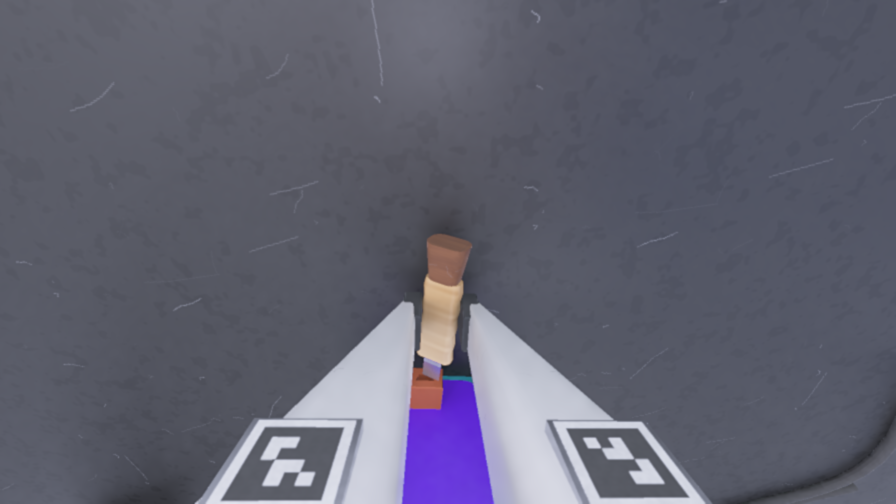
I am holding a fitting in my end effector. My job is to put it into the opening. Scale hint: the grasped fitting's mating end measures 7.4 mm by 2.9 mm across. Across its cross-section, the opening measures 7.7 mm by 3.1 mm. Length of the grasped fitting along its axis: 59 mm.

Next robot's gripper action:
Tilt the fitting's tail end 6° towards the camera, pivoting on its tip. Turn it 27° counterclockwise, as seen from its tail end. Shift the fitting 0.28 cm left. Then guide it straight in.

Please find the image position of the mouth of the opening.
[425, 377]

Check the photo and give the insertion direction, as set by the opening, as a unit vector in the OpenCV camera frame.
[-0.08, 0.85, 0.52]

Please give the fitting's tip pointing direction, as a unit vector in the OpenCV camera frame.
[-0.12, 0.90, 0.42]

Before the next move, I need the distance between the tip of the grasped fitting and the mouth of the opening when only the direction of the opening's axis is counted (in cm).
0.11

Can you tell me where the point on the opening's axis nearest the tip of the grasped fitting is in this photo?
[425, 375]

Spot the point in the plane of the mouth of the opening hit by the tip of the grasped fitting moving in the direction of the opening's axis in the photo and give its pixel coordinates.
[431, 377]

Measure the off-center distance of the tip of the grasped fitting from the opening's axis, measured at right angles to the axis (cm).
0.28

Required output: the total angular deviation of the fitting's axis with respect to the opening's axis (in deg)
7
